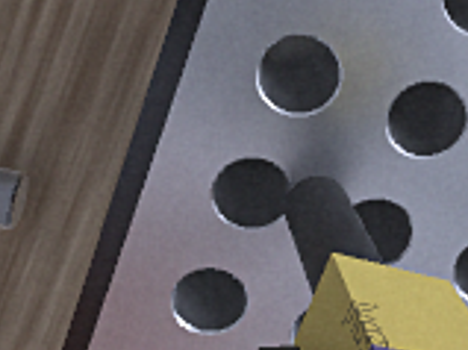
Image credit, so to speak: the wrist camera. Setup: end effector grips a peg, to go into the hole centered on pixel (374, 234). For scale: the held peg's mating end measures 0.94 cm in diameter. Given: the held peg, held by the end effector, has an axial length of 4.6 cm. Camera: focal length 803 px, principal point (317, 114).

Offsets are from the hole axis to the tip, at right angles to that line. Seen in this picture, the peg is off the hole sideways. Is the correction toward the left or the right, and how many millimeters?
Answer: Toward the right, 8.0 mm
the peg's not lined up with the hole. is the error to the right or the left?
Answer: to the left
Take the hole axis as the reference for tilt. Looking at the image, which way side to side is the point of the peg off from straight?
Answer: Left
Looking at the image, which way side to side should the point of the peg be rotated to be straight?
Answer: Right
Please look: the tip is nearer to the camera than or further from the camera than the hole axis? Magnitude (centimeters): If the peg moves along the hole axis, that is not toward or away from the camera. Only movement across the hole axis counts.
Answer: 0.78 cm nearer
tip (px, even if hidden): (314, 202)
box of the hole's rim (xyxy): [337, 200, 412, 266]
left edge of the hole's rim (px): (337, 240)
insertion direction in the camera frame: [-0.05, -0.36, 0.93]
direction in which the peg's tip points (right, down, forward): [-0.20, -0.35, 0.91]
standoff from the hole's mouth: 0.16 cm
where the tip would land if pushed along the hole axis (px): (313, 197)
